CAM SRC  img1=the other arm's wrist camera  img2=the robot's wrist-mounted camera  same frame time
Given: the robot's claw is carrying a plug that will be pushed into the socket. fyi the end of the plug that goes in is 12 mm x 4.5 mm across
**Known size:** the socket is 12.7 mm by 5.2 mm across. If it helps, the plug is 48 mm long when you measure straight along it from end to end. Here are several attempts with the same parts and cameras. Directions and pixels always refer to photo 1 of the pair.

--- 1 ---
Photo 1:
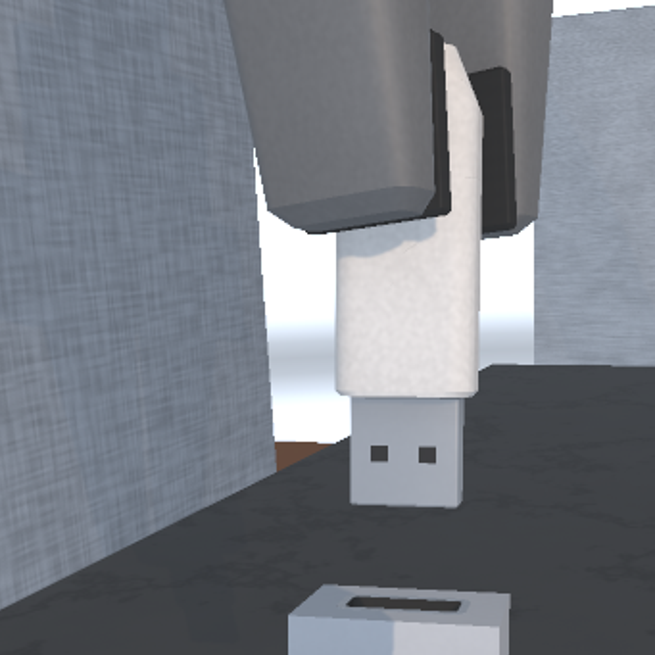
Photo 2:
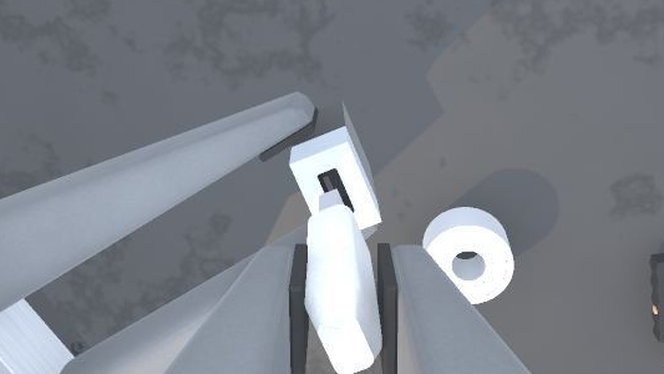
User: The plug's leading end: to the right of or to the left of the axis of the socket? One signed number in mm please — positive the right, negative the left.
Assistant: 0.2

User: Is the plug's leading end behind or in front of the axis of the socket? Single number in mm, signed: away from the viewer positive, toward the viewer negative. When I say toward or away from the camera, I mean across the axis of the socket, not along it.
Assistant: 0.0

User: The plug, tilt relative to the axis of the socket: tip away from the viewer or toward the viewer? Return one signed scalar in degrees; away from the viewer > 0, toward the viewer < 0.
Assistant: 0

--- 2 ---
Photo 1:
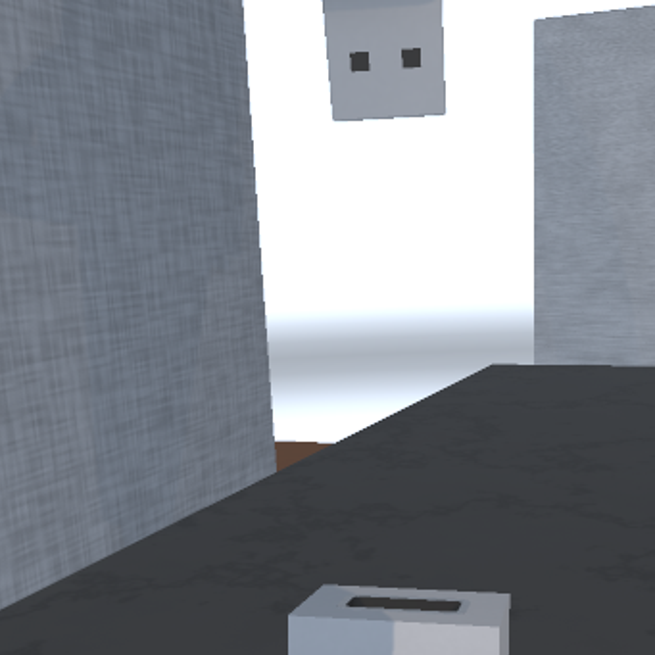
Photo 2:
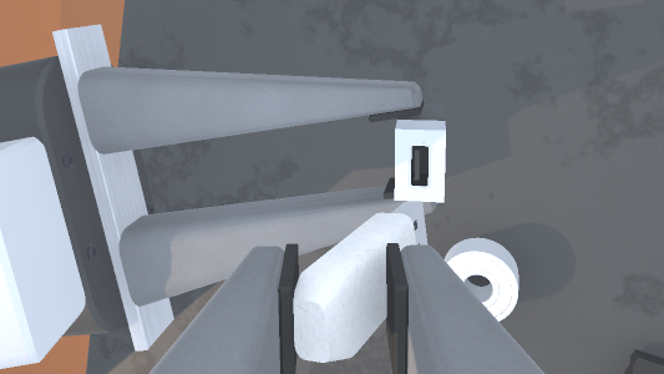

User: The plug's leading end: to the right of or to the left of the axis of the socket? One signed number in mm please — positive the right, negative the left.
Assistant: -1.9

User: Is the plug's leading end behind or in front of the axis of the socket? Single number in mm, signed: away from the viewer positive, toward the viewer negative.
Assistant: 0.4

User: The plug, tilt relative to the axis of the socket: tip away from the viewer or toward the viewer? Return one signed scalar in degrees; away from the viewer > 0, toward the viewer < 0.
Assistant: 19
